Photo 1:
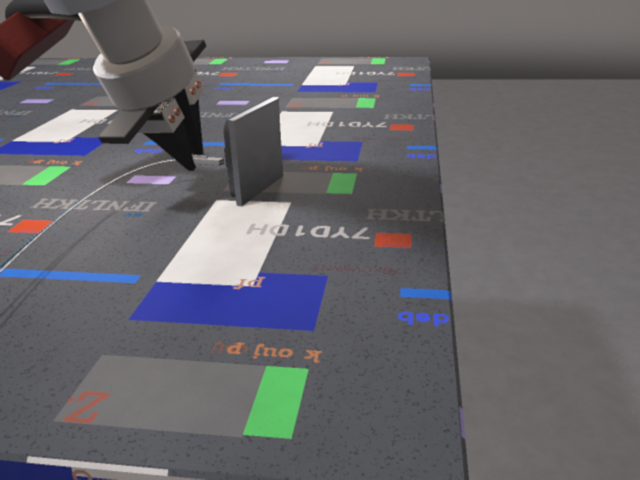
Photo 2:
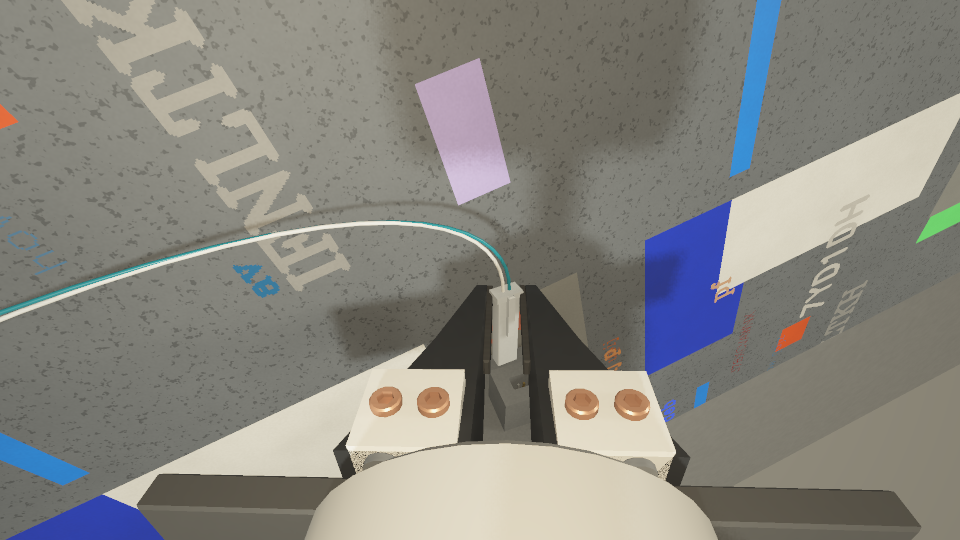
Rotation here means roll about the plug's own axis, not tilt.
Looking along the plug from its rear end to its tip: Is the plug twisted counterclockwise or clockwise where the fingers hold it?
Counterclockwise

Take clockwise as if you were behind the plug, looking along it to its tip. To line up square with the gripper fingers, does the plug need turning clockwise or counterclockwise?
Clockwise

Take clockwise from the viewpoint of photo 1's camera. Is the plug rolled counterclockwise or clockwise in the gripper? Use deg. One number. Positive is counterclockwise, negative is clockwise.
-28.7

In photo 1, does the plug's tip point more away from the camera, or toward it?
Toward

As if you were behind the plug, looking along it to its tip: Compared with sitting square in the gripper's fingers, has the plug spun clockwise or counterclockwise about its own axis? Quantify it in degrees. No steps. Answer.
28.7° counterclockwise
